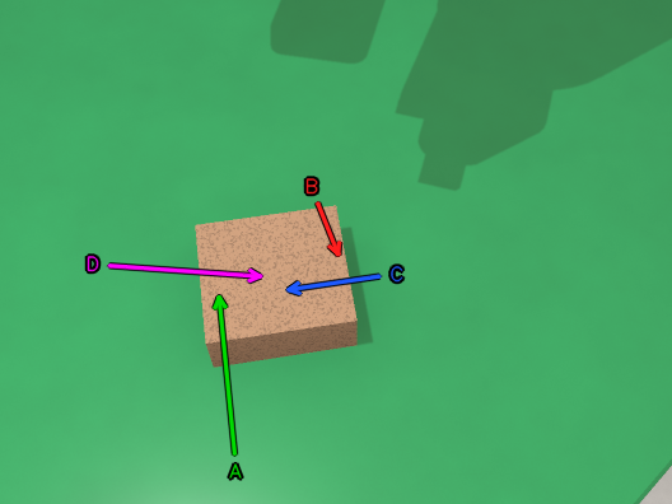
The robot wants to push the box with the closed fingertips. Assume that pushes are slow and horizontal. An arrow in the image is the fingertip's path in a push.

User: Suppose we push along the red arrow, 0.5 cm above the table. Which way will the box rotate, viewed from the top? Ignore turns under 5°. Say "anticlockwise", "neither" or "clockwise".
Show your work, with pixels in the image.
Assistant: The push goes from [317, 203] to [338, 254].
In the image, it goes mostly down.
The center of mass is at [275, 285]. Projected to the push's height, it's at [277, 293].
The push's line passes right of the center of mass.
Pushing down, right of the center of mass, turns it clockwise.
Answer: clockwise
